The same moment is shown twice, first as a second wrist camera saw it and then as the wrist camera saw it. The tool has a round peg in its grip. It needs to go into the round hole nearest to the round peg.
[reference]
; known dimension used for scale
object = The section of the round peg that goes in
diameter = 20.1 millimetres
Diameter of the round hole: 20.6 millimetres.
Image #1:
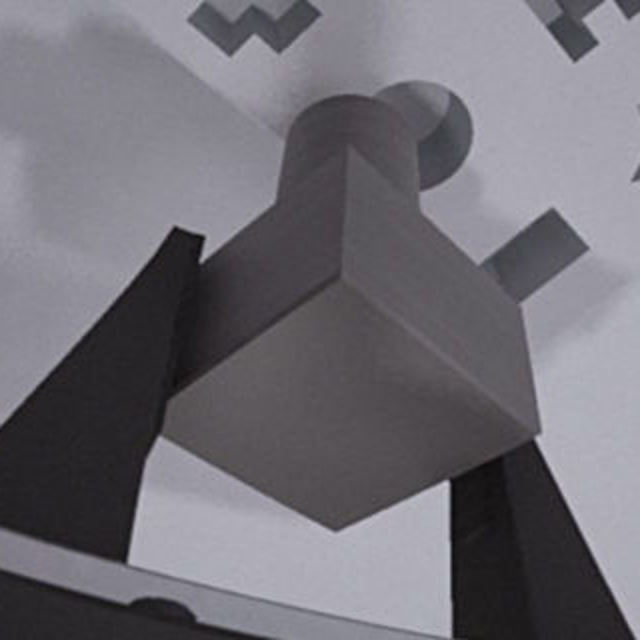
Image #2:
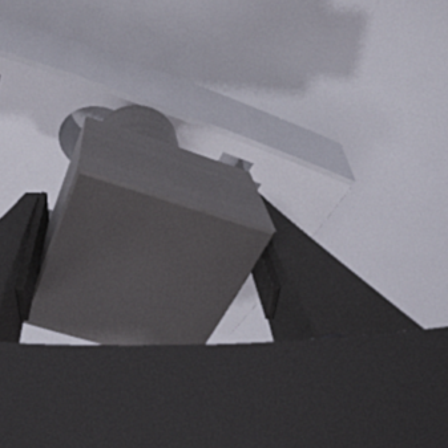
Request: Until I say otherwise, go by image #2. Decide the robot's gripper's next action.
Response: Tilt the round peg's tail end 4° left and 11° to the far side, pivoting on its tip. Move the round peg 0.93 cm left and 0.53 cm to the far side. Then slide it straight in.
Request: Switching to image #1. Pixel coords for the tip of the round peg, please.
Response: (350, 151)
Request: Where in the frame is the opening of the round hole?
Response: (411, 139)
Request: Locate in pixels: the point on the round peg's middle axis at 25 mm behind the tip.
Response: (344, 257)
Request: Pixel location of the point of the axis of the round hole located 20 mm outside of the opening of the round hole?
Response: (439, 200)
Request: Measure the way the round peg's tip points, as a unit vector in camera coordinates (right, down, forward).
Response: [-0.03, -0.75, 0.66]
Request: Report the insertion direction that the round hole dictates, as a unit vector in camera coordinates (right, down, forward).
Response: [-0.20, -0.67, 0.71]
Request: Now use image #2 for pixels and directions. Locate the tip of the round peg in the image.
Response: (135, 143)
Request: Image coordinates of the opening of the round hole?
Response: (97, 140)
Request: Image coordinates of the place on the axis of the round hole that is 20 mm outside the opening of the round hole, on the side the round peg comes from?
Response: (85, 189)
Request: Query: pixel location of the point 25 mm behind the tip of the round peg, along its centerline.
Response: (138, 195)
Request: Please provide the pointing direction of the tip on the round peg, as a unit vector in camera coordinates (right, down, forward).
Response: [0.01, -0.48, 0.88]
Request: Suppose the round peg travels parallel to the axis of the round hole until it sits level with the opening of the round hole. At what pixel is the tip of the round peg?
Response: (137, 130)
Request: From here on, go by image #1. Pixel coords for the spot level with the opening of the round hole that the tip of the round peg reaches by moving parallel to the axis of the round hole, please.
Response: (345, 135)
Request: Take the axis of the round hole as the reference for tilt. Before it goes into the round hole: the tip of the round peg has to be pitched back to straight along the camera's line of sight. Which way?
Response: Away from the lens
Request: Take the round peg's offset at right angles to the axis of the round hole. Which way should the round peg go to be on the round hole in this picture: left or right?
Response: right
